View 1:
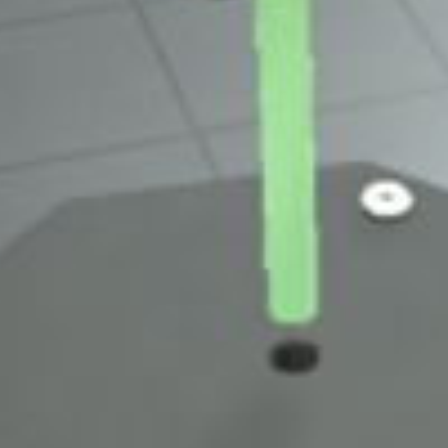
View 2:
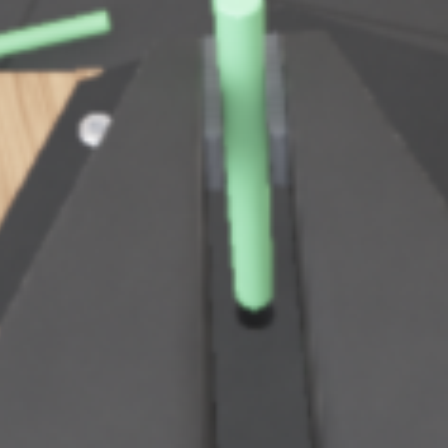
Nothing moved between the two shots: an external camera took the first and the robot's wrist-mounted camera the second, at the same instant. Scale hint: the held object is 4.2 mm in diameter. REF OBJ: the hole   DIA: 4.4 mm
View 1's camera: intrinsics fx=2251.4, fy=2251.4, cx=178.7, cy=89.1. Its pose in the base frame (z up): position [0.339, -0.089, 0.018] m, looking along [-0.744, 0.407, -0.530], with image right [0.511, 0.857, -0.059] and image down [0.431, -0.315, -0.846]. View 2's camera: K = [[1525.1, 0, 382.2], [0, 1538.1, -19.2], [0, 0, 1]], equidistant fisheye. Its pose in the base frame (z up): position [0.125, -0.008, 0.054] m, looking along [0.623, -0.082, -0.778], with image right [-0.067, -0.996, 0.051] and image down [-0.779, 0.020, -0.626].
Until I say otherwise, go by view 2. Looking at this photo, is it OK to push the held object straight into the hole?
Yes. It's lined up and straight, so guide it straight in.
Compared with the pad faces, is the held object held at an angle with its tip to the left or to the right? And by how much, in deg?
0.0°
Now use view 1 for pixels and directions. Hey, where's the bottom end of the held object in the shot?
(293, 310)
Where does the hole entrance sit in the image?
(294, 356)
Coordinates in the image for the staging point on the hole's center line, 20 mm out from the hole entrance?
(286, 169)
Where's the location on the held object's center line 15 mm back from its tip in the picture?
(288, 168)
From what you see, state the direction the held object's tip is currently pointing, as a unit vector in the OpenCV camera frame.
[0.05, 0.85, 0.53]
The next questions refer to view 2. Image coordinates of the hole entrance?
(255, 312)
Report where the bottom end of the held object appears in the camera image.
(254, 292)
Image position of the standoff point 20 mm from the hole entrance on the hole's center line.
(251, 228)
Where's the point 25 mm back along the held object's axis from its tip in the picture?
(247, 179)
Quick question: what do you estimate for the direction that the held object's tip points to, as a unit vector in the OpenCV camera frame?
[-0.04, 0.63, 0.78]
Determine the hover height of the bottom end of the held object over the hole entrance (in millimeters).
5.0
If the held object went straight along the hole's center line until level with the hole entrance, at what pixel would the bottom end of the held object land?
(255, 312)
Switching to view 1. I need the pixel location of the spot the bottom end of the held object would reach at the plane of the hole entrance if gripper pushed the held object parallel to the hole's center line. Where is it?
(295, 356)
